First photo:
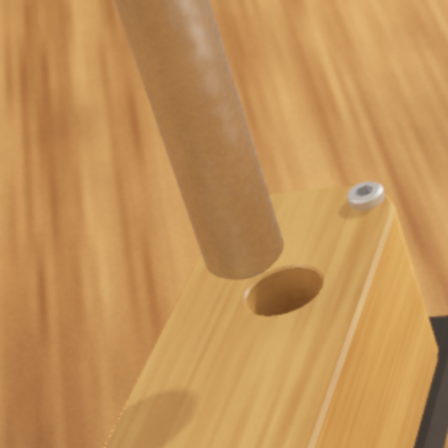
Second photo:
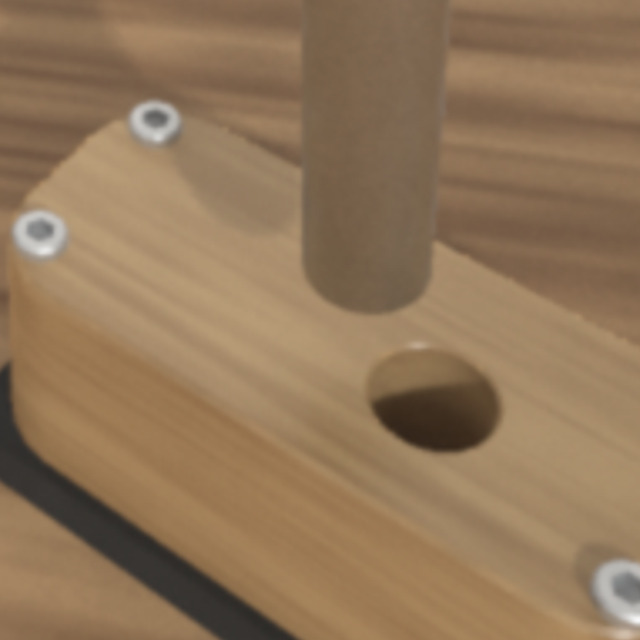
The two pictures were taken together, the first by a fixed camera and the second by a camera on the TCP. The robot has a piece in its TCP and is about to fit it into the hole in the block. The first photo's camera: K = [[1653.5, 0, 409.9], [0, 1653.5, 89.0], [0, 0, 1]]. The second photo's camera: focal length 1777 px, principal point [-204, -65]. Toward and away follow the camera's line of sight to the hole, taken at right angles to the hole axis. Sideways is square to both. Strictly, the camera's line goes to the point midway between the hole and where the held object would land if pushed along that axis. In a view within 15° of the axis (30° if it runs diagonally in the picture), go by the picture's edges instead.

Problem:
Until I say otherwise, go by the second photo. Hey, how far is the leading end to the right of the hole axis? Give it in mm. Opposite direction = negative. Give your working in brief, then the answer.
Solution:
Leading end at [366, 272], hole at [433, 396]
Gap along the axis ≈ 12.3 mm
Pushed straight in, it lands at [352, 352]
Its miss has a component of 88.0 px left
Scale that way ≈ 10.86 px/mm
Offset = 88.0 / 10.86 = 8.1 mm
Final answer: -8.1

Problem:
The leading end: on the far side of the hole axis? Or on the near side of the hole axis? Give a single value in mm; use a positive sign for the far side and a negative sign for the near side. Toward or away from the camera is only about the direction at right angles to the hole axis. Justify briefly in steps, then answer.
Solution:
The second photo: leading end at [366, 272], hole at [433, 396]
The first photo: leading end at [246, 258], hole at [283, 289]
Let g be the gap along the axis, d the offset away from the second photo's camera, and s the offset to the right in the second photo
s ≈ -8.1 mm
In the second photo it looks 9.5 mm out along the axis: 0.61 g + 0.79 d + 0.03 s = 9.5
In the first photo it looks 6.1 mm out along the axis: 0.84 g + 0.05 d + 0.54 s = 6.1
Solving: g = 12.3 mm, d = 2.8 mm
Final answer: 2.8

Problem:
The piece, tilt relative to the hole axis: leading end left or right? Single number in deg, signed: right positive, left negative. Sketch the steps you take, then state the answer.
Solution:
Leading end at [366, 272]
30 mm back along its center line: [374, 46]
If it were straight, that would be at [405, 43]
The difference has a component of 30.0 px left
At about 12.44 px/mm, that's 30.0 / 12.44 = 2.4 mm
Its tail end leans asin(2.4 / 30) = 5° that way, so its leading end points right
Final answer: 5
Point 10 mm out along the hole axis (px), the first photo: [265, 236]
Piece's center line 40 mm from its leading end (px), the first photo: [171, 27]
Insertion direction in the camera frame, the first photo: [0.24, 0.85, 0.47]
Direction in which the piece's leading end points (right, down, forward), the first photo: [0.20, 0.82, 0.54]
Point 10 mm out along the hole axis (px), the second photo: [447, 332]
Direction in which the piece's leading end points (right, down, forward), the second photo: [0.18, 0.76, 0.63]
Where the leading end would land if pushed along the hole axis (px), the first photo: [270, 324]
